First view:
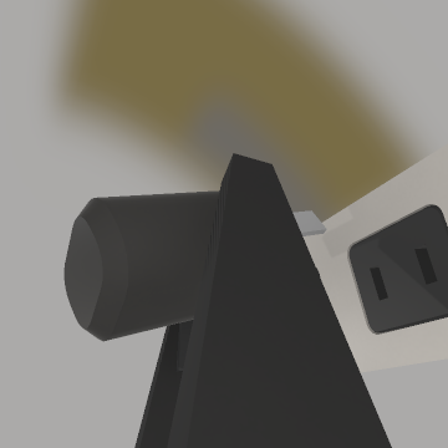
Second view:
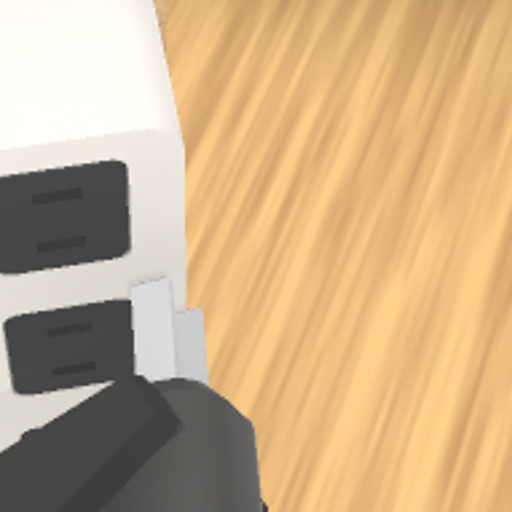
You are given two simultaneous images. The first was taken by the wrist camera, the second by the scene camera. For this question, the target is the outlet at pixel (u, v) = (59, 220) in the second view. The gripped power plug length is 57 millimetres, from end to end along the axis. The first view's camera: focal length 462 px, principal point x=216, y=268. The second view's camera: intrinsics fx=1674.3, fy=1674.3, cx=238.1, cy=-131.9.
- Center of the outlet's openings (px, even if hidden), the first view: x=297, y=314
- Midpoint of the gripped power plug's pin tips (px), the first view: x=305, y=240
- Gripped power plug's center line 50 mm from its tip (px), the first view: x=117, y=269
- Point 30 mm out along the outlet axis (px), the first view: x=199, y=329
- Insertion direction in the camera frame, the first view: [0.88, -0.08, 0.46]
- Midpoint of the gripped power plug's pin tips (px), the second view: x=167, y=297
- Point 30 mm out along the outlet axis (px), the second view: x=85, y=402
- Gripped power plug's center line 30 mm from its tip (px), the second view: x=180, y=488
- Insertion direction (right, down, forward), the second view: [-0.19, -0.69, 0.70]
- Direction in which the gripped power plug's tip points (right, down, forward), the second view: [-0.09, -0.77, 0.63]
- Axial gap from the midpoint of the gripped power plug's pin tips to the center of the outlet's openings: 5.2 mm
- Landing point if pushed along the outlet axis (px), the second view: x=161, y=269
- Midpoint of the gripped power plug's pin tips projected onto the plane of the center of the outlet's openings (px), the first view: x=321, y=239
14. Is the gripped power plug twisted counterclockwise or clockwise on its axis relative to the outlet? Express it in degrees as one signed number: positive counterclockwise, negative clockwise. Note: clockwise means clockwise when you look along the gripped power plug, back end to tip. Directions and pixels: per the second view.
23
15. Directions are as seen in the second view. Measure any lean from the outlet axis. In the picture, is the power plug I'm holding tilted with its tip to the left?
No
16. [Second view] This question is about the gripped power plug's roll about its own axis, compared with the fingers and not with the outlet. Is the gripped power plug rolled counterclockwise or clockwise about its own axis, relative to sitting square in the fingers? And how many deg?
0°
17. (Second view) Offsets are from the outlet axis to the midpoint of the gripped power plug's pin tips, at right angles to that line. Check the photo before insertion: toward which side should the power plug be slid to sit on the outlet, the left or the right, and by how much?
The left, 14.3 mm
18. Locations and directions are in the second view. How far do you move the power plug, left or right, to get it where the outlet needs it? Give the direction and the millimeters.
14.3 mm left
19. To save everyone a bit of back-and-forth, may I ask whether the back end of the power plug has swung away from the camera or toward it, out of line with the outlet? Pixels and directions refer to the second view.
Away
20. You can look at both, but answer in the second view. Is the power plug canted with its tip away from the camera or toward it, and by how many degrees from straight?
Tip toward the camera, 6°
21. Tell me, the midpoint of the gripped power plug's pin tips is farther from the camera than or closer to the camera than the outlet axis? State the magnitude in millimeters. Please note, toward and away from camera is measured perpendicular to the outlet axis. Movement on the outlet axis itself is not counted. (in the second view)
Farther, 18.6 mm
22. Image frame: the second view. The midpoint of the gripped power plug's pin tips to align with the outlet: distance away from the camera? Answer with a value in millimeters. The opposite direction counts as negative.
-18.6
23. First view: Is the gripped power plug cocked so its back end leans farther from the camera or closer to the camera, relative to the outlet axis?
Closer
